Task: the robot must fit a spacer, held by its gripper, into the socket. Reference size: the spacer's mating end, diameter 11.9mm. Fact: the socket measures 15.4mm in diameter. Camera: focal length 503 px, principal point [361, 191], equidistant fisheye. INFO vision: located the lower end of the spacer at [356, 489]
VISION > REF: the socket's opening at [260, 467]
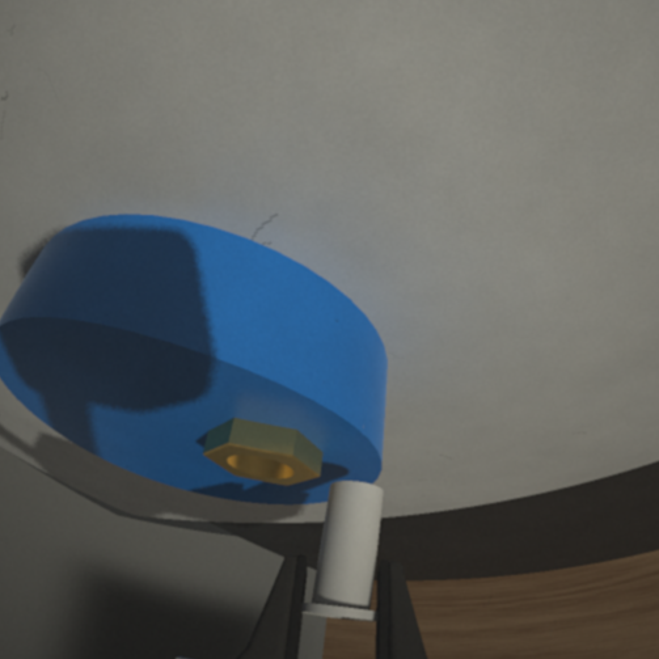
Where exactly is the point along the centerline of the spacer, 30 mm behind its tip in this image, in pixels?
[339, 617]
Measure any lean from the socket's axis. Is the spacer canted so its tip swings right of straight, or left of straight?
Right
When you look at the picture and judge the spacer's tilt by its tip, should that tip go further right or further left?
The tip should go further left.
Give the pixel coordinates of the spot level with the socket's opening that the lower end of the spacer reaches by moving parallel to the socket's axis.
[357, 479]
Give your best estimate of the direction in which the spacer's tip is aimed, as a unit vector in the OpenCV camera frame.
[0.11, -0.63, 0.77]
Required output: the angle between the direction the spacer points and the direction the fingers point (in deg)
16°
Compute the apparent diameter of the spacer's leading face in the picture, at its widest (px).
53 px
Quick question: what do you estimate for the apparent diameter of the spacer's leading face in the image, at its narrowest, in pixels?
15 px
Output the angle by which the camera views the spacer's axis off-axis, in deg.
73°
